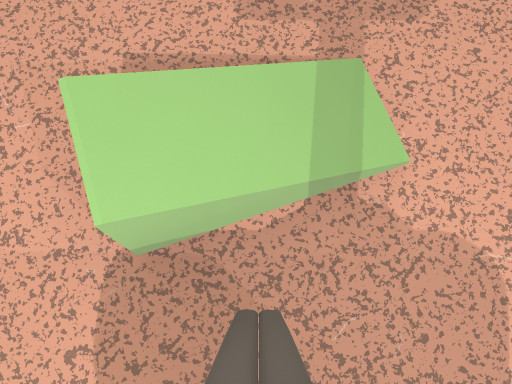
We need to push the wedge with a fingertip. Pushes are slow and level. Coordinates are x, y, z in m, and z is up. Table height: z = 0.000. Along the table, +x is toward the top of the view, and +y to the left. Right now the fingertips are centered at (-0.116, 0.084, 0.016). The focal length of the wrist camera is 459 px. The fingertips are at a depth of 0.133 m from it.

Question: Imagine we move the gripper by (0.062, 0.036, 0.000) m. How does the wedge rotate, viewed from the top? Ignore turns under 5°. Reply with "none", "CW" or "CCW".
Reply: CW

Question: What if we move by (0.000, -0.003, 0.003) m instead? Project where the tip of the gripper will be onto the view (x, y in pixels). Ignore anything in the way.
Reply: (267, 321)
